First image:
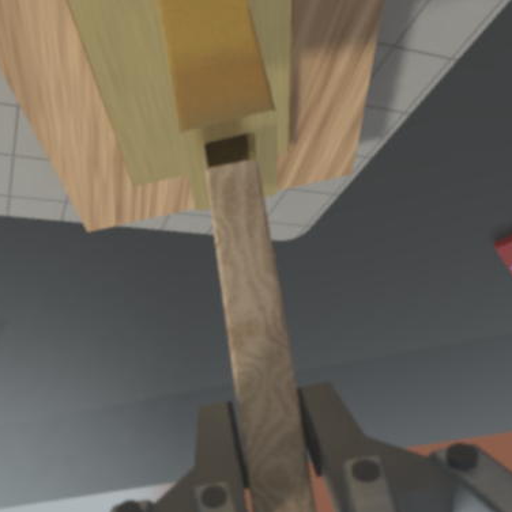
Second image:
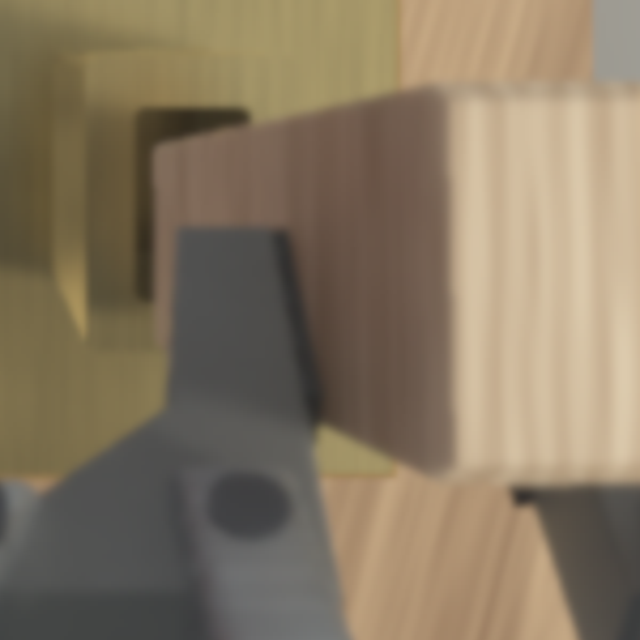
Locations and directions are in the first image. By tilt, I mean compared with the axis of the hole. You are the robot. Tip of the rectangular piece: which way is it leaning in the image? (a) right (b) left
a
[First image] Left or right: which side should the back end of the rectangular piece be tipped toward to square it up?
Right
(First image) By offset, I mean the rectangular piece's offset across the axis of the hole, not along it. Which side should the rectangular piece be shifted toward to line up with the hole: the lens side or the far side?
the far side
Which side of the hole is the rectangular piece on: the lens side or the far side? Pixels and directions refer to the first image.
the lens side
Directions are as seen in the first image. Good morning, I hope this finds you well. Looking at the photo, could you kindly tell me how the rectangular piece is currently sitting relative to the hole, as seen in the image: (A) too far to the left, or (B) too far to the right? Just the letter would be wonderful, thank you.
A
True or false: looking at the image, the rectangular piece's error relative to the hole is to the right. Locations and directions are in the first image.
False
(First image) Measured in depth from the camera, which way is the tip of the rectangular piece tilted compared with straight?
Toward the camera
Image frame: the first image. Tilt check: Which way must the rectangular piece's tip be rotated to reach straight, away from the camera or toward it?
The tip must be rotated 6° away from the camera.
